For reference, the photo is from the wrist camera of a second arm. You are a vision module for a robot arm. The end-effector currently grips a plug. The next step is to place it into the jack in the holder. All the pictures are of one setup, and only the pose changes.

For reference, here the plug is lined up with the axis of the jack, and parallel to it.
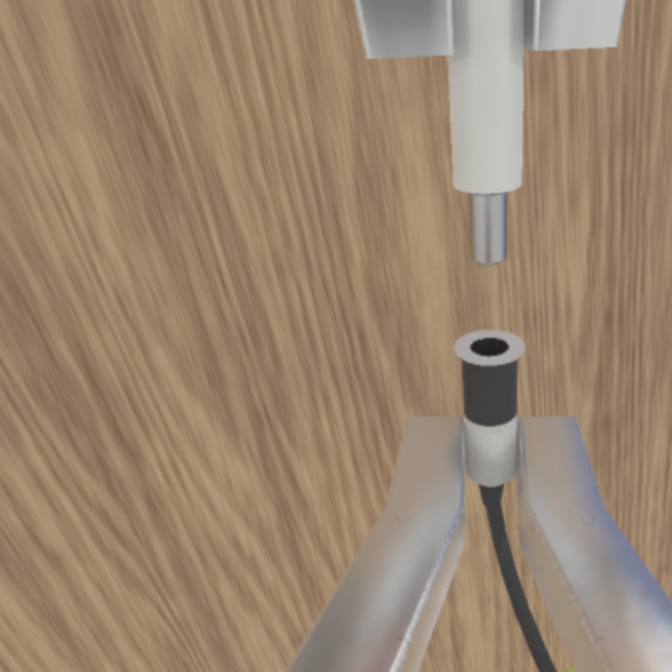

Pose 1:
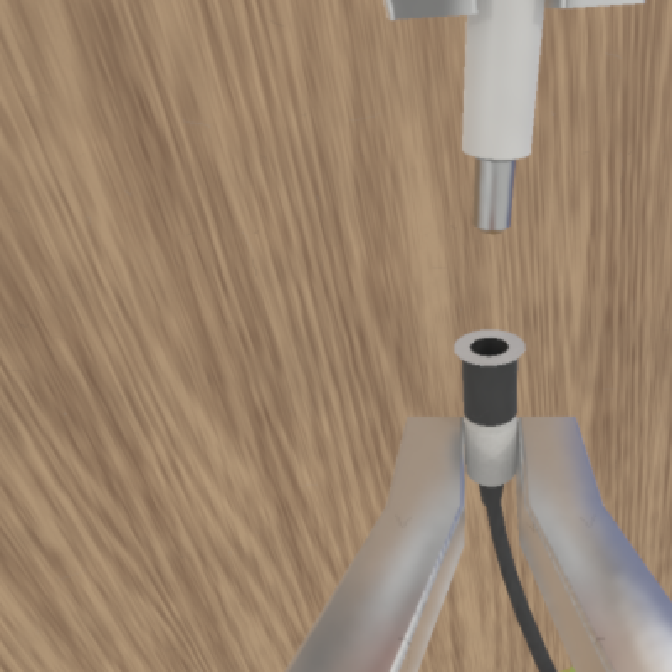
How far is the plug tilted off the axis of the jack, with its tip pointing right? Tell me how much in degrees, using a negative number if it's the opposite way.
-4

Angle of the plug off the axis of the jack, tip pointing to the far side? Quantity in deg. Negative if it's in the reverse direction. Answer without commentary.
+1

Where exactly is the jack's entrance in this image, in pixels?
(489, 346)

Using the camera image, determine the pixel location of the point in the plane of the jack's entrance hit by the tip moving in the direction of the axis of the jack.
(492, 339)

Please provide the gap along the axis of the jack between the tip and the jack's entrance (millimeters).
18.0 mm

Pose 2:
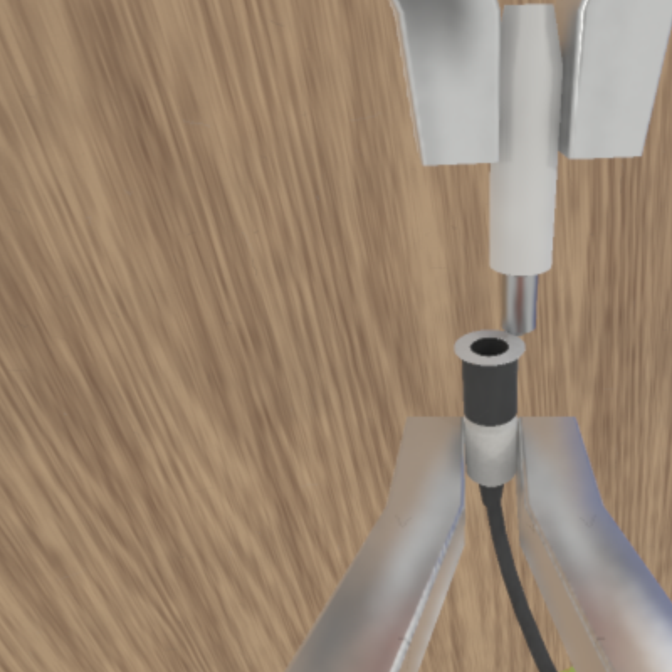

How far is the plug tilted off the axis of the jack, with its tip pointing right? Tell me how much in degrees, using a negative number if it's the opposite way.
-1

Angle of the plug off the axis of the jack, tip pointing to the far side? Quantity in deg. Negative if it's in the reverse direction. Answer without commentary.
-1

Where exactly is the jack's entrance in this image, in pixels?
(489, 346)

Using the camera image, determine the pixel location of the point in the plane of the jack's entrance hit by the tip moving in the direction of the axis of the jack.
(518, 337)

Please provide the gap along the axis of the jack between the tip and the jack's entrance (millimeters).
1.2 mm

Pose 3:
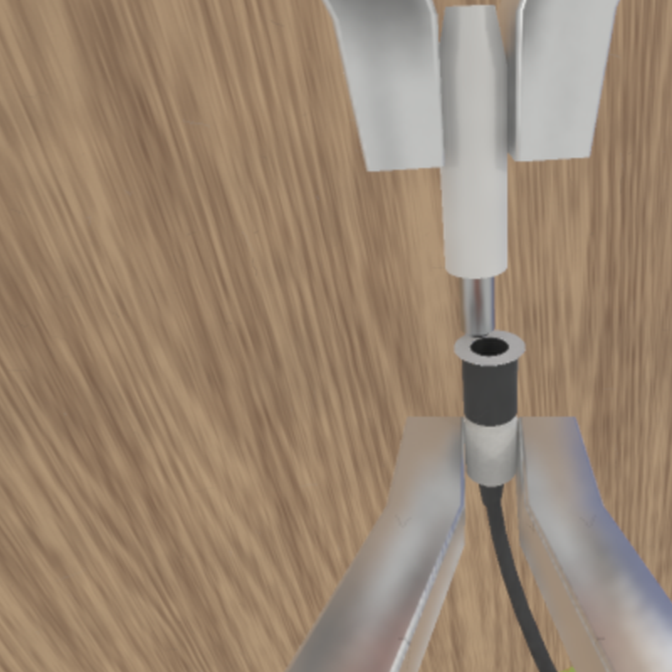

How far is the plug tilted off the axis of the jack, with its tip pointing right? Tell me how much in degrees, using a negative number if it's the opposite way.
0

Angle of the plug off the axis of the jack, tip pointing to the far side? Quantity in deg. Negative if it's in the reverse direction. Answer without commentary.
0

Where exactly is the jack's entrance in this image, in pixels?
(489, 346)

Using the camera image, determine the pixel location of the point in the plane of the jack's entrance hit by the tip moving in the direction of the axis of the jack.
(477, 339)

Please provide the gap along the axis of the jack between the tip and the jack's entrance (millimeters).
1.3 mm

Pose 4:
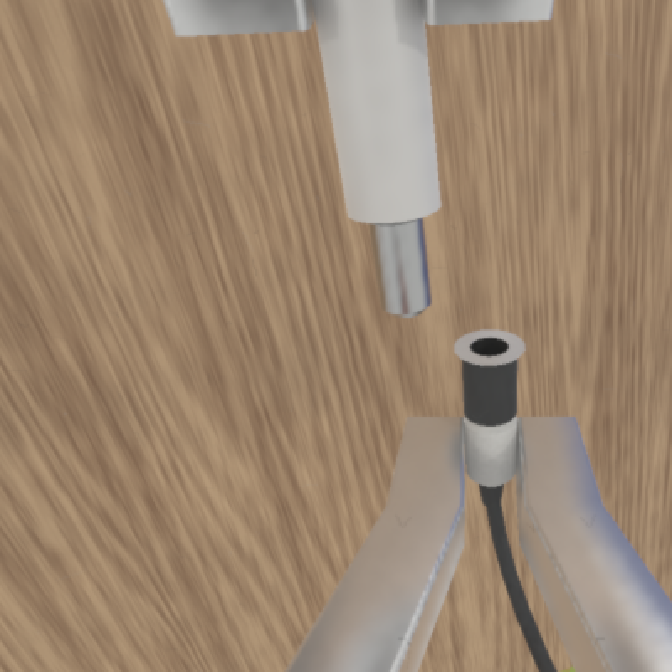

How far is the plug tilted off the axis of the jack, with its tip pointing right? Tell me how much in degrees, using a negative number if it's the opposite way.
+2

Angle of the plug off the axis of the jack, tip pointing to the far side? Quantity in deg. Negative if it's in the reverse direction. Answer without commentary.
0

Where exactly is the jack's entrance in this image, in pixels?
(489, 346)

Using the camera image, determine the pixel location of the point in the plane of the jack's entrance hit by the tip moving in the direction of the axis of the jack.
(419, 444)

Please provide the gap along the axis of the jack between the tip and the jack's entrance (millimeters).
18.3 mm

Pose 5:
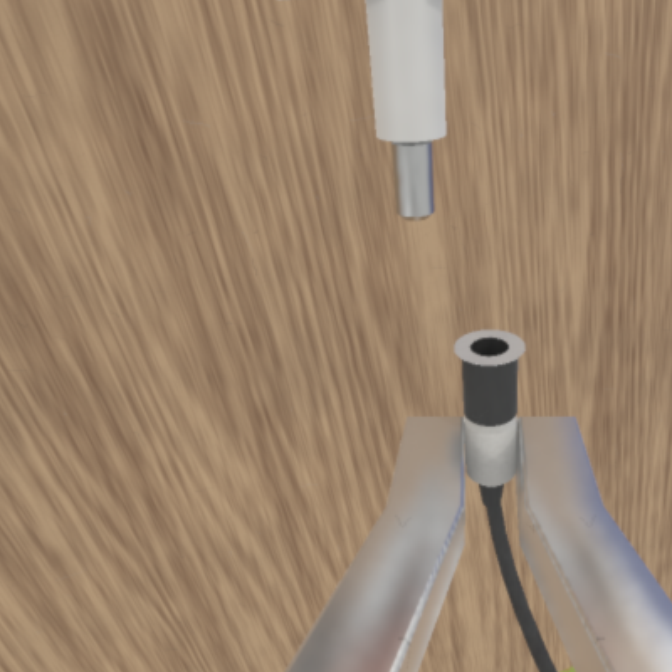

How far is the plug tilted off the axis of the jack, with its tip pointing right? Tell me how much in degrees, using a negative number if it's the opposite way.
-1

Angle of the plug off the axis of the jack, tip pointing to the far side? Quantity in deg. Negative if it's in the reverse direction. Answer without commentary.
-1

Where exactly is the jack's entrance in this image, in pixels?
(489, 346)

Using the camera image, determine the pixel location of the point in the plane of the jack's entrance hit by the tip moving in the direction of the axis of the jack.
(424, 342)

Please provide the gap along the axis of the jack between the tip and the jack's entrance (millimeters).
20.3 mm

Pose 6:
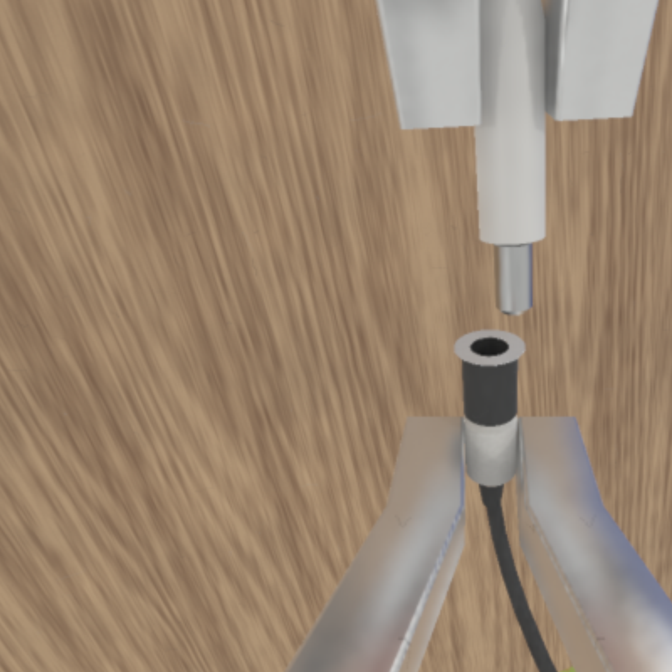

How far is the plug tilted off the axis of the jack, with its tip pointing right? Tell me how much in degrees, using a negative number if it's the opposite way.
+2

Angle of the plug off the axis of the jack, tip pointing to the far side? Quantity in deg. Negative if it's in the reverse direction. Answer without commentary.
-7

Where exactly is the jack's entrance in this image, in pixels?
(489, 346)

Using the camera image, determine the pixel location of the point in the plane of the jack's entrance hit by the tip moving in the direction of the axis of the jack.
(513, 350)

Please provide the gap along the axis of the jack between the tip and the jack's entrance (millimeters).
6.7 mm

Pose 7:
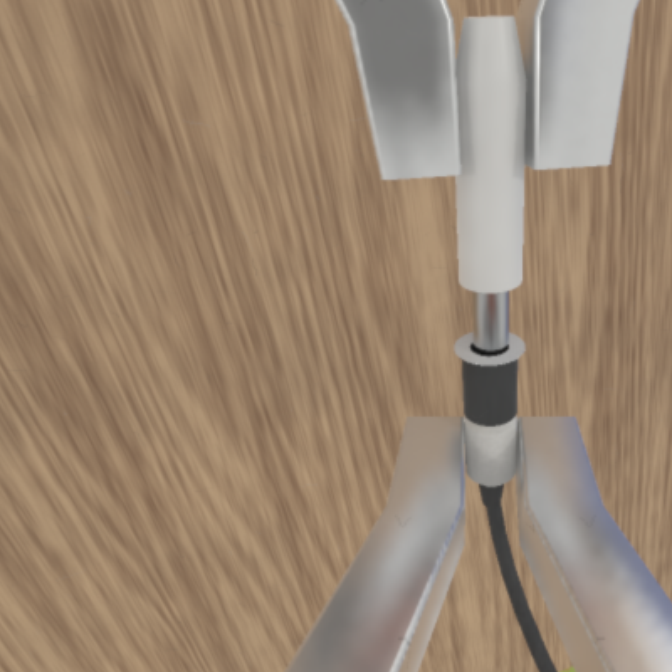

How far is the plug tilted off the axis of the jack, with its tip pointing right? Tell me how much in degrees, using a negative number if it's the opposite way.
0

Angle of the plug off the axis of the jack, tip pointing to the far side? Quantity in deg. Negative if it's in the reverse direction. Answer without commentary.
0

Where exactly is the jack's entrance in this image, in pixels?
(489, 346)

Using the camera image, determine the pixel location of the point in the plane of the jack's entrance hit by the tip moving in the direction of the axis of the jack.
(490, 346)

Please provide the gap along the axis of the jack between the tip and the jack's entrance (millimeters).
0.2 mm
